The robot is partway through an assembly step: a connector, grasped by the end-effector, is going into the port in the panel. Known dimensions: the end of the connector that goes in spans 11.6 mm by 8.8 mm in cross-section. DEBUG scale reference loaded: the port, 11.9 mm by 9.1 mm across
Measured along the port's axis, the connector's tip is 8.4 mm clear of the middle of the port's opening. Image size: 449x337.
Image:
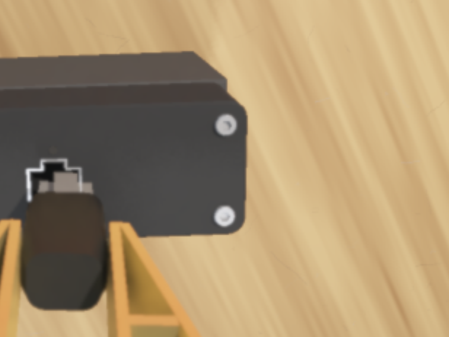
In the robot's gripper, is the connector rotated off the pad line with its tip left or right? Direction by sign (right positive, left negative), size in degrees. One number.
0

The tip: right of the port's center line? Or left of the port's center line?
right

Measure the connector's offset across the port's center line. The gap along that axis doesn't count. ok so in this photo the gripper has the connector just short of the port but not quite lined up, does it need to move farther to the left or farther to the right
farther to the left

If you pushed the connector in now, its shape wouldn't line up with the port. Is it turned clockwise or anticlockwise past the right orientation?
It's turned clockwise past it.

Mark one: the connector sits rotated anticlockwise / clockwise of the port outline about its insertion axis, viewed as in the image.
clockwise
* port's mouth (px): (54, 184)
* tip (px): (65, 195)
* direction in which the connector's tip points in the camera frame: [0.00, -0.23, 0.97]
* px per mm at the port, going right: 4.2
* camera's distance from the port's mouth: 16.8 cm
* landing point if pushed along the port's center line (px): (65, 183)
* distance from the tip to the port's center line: 2.7 mm
